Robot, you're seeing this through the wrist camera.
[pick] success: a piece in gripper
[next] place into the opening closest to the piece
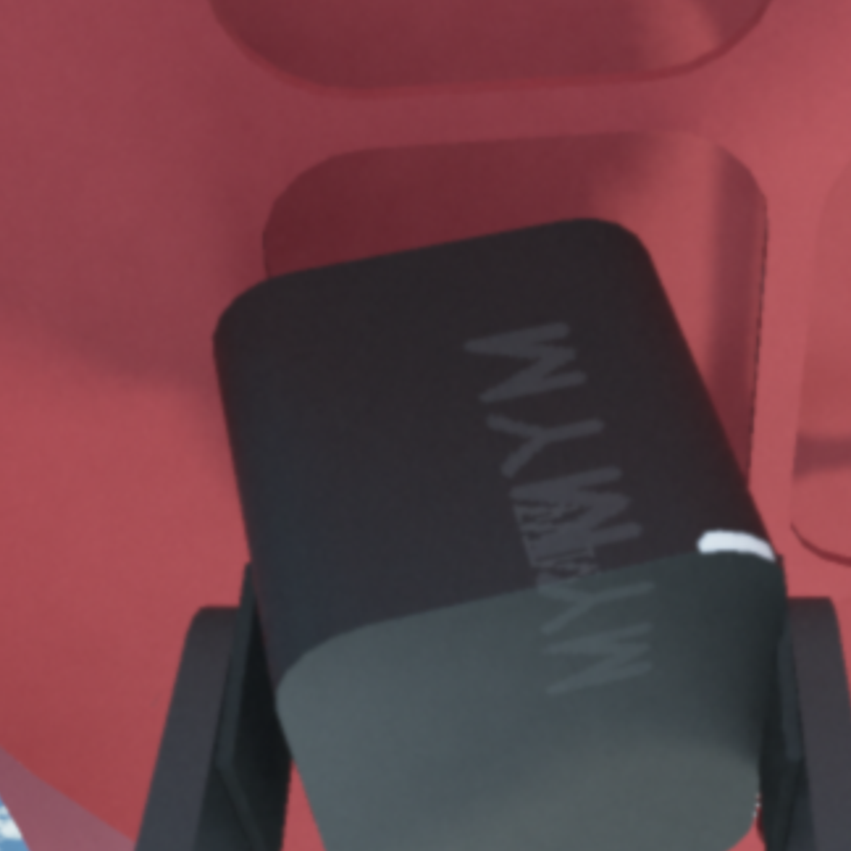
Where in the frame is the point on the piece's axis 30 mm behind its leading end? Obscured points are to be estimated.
(523, 687)

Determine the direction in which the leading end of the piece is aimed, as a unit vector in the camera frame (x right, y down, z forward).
[-0.26, -0.79, 0.56]

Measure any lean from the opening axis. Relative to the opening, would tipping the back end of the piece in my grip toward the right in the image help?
No

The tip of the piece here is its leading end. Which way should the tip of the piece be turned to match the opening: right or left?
Right

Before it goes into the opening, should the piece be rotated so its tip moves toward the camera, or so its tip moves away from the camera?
It should be rotated so its tip moves away from the camera.

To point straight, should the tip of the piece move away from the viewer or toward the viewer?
away

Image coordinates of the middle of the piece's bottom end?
(455, 451)

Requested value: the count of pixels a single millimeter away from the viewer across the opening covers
7.1

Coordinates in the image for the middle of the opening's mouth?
(528, 398)

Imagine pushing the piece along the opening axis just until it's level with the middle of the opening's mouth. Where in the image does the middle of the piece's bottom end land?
(453, 406)

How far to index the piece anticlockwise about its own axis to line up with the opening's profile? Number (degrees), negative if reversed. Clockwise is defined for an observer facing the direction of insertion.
-1

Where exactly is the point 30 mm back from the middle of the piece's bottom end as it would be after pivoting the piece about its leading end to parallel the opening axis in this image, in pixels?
(464, 679)

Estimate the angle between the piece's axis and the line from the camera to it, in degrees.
49 degrees

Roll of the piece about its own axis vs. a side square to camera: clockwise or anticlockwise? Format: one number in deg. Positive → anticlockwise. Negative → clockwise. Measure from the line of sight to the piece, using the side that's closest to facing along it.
-6

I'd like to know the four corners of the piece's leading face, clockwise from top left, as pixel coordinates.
(192, 289), (654, 201), (646, 569), (300, 647)

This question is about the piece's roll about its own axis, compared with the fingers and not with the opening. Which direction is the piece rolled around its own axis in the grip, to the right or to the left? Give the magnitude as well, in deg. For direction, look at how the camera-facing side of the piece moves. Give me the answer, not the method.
0 degrees
